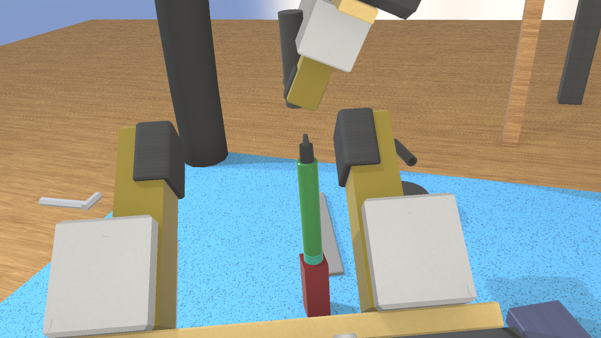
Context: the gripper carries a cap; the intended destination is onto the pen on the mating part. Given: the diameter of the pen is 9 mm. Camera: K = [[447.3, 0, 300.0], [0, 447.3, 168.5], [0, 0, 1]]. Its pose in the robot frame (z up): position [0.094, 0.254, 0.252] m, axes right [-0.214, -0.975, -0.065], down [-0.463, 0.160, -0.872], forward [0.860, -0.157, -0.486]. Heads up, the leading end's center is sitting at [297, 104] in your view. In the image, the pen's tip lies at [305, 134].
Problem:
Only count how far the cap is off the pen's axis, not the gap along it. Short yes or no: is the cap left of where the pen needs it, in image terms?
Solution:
Yes

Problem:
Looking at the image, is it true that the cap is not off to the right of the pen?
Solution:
Yes

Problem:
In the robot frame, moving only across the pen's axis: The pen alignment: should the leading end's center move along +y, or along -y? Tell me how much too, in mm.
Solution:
3.6 mm -y

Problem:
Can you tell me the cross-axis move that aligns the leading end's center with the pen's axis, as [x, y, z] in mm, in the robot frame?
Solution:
[0.5, -3.6, 0.0]

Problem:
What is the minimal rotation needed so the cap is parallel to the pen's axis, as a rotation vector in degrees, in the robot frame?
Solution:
[0, 0, 0]
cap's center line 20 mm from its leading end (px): [294, 69]
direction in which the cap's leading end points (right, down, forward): [0.07, 0.87, 0.49]
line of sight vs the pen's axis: 65°
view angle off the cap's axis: 69°
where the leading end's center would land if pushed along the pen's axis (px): [299, 135]
